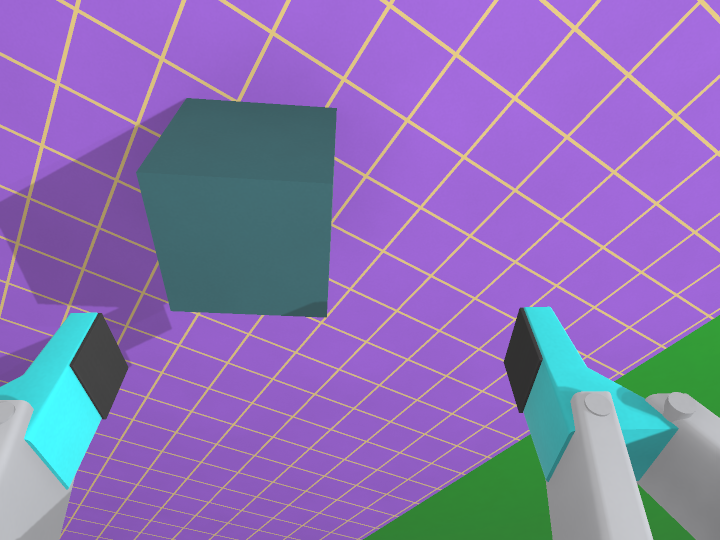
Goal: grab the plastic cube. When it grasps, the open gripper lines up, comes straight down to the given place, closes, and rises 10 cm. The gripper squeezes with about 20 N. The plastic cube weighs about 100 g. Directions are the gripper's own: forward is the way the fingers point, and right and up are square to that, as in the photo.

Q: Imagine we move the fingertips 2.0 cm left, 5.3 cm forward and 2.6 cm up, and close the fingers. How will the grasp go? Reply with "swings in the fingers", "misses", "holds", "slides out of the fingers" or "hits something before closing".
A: holds
